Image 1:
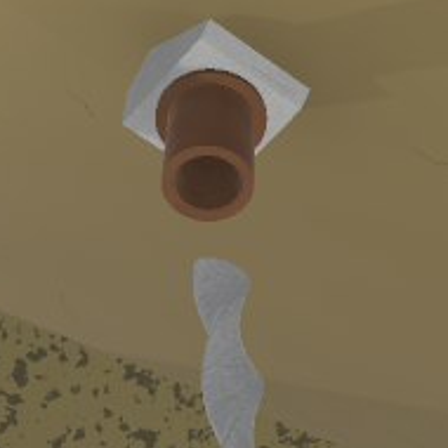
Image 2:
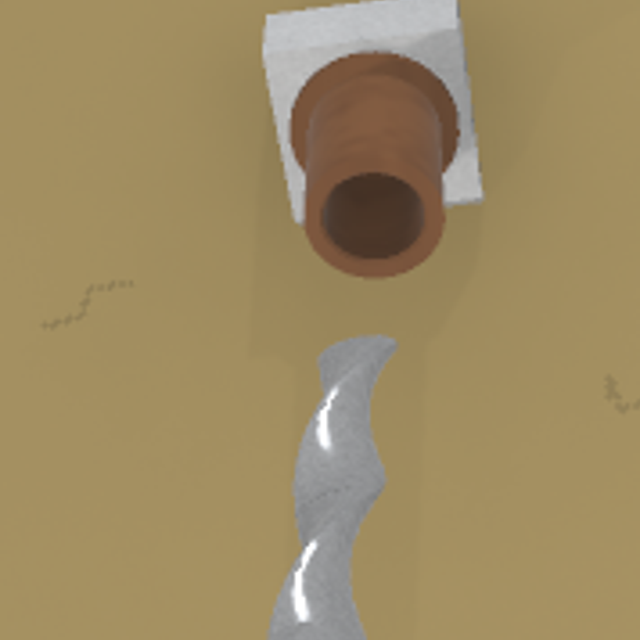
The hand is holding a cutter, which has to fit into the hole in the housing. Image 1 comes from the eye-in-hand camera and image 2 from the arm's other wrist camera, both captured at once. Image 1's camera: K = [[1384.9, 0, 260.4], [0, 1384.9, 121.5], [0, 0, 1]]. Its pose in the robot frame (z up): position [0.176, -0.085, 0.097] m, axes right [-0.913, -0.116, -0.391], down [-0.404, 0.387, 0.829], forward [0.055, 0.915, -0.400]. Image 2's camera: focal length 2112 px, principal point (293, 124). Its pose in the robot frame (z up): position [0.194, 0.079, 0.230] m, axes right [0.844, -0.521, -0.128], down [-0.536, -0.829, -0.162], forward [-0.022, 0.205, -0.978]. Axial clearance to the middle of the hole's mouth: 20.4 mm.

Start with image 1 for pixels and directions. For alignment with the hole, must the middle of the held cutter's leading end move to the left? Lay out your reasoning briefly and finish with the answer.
Leading end at (219, 270), hole at (207, 184)
Gap along the axis ≈ 20.4 mm
Pushed straight in, it lands at (223, 183)
Its miss has a component of 15.5 px to the right
Scale that way ≈ 6.68 px/mm
Offset = 15.5 / 6.68 = 2.3 mm
Answer: yes
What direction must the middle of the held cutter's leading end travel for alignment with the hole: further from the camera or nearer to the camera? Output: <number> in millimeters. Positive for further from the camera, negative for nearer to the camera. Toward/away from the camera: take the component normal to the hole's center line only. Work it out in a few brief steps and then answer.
Image 1: leading end at (219, 270), hole at (207, 184)
Image 2: leading end at (357, 352), hole at (374, 218)
Let g be the gap along the axis, d the offset away from image 1's camera, and s the offset to the right in image 1
s ≈ 2.3 mm
In image 1 it looks 11.6 mm out along the axis: 0.58 g + 0.81 d - 0.01 s = 11.6
In image 2 it looks 12.1 mm out along the axis: 0.52 g - 0.61 d + 0.6 s = 12.1
Solving: g = 20.4 mm, d = -0.2 mm
Answer: 0.2
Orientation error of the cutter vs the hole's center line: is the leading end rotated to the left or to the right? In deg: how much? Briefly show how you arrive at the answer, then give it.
Leading end at (219, 270)
30 mm back along its center line: (237, 431)
If it were straight, that would be at (213, 429)
The difference has a component of 24.4 px to the right
At about 8.38 px/mm, that's 24.4 / 8.38 = 2.9 mm
Its rear end leans asin(2.9 / 30) = 6° that way, so its leading end points to the left
Answer: left, 6 degrees
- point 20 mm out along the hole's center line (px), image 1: (202, 268)
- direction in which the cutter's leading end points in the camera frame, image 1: [-0.10, -0.55, 0.83]
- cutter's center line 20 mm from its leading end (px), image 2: (336, 503)
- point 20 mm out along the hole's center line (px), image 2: (373, 333)
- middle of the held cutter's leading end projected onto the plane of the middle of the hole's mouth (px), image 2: (359, 234)
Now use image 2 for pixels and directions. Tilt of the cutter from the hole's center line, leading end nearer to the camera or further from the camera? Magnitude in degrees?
nearer, 3 degrees
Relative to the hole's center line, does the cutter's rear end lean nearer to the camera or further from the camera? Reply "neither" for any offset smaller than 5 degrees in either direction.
neither
